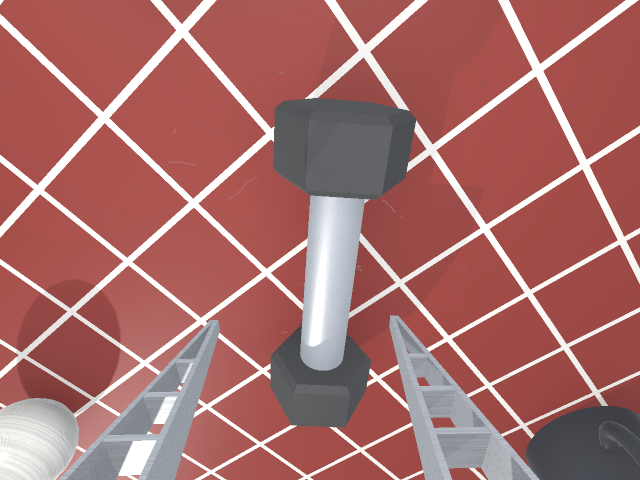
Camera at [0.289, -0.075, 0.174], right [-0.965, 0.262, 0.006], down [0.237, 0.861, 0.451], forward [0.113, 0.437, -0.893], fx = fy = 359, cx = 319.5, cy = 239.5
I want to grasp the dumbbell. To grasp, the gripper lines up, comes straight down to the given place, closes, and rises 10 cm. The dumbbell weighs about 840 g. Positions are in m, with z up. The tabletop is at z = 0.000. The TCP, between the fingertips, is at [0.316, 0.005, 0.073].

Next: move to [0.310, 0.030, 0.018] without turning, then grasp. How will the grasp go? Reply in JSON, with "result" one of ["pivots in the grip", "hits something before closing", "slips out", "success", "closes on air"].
{"result": "success"}

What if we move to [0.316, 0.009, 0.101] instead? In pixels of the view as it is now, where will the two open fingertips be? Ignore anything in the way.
[201, 400] and [409, 395]

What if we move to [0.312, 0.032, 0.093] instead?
[246, 423] and [426, 419]

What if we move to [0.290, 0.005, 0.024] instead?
[296, 244] and [425, 241]

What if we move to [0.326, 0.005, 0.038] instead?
[218, 277] and [354, 274]

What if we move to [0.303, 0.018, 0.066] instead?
[268, 333] and [426, 329]

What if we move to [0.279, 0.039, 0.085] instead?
[345, 396] and [516, 392]

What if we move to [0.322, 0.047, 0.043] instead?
[256, 353] and [382, 350]

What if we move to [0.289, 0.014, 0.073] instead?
[298, 328] and [468, 324]
